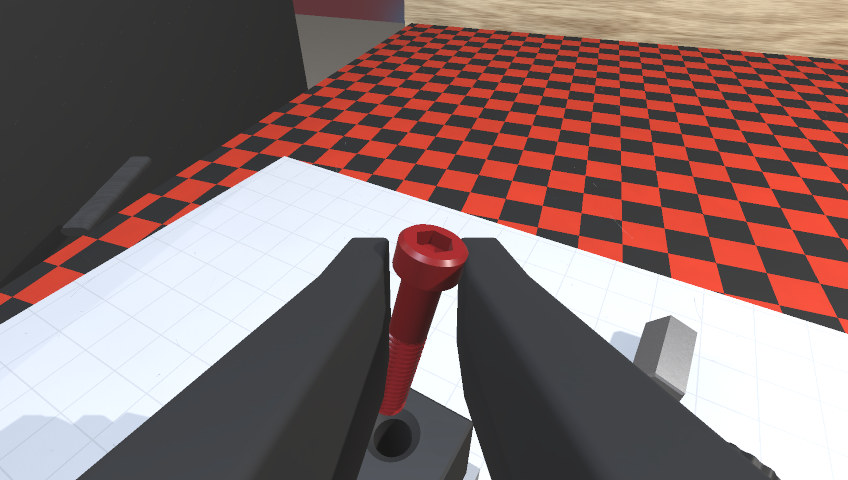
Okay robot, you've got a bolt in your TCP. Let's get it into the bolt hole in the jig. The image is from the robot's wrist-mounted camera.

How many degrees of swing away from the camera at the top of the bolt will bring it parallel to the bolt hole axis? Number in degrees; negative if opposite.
-5
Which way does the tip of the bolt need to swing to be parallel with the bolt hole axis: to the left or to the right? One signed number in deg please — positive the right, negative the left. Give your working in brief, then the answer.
Tip at (387, 400)
30 mm back along its center line: (417, 298)
If it were straight, that would be at (378, 310)
The difference has a component of 41.2 px to the right
At about 5.52 px/mm, that's 41.2 / 5.52 = 7.5 mm
Its top leans asin(7.5 / 30) = 14° that way, so its tip points to the left
So: 14
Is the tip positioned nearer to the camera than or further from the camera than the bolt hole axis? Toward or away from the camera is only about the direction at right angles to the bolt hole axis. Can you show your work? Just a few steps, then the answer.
Tip at (387, 400), bolt hole at (392, 433)
Gap along the axis ≈ 7.4 mm
Pushed straight in, it lands at (389, 417)
Its miss has a component of 15.7 px further from the camera
Scale that way ≈ 4.2 px/mm
Offset = 15.7 / 4.2 = 3.7 mm
So: further
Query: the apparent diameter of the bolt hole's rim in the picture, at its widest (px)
40 px
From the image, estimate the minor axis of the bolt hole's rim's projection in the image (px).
38 px
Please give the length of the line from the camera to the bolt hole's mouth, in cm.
10.6 cm
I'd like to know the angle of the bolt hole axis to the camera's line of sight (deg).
26°
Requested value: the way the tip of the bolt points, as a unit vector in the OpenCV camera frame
[-0.23, 0.83, 0.51]
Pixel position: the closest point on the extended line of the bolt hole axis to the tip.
(390, 416)
